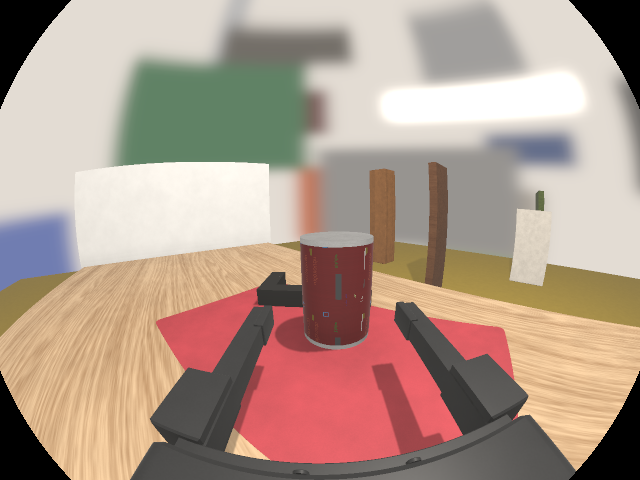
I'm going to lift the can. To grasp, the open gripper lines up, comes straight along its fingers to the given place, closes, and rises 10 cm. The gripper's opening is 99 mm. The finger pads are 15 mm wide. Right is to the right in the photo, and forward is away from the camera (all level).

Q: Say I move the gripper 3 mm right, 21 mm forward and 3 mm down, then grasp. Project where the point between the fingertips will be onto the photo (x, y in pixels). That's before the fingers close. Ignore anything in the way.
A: (336, 306)

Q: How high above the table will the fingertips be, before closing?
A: 52 mm

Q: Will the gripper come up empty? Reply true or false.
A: true

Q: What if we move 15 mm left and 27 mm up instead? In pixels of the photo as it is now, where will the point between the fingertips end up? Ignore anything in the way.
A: (315, 283)

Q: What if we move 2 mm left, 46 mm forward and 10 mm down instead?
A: (330, 302)
